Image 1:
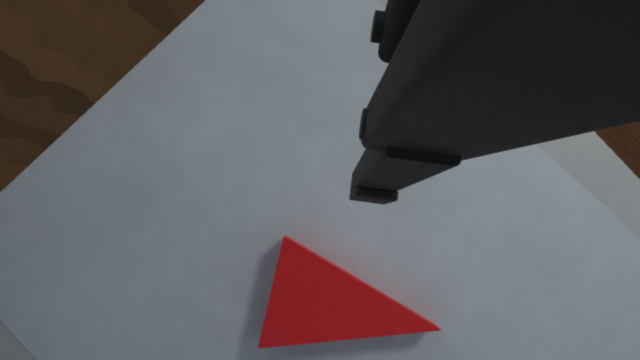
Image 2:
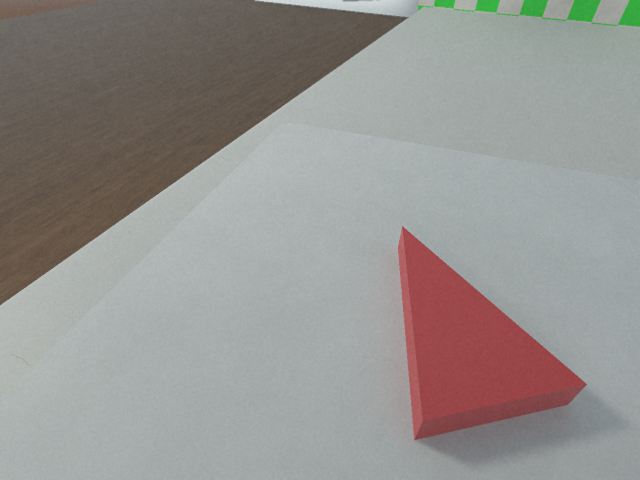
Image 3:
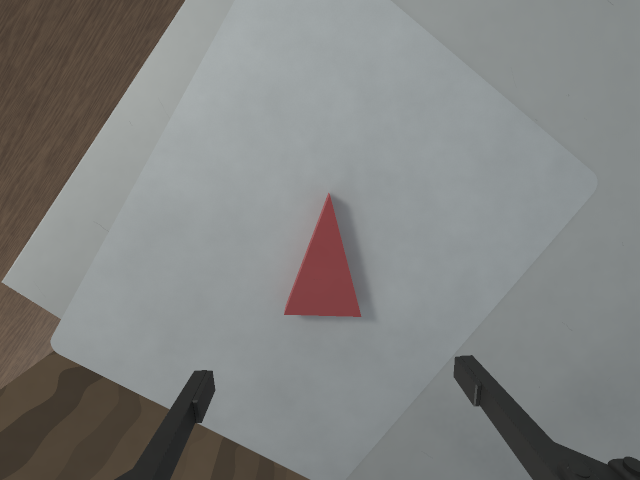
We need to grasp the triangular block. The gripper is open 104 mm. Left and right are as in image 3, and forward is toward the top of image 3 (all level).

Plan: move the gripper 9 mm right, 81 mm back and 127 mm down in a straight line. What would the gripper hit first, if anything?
Nothing
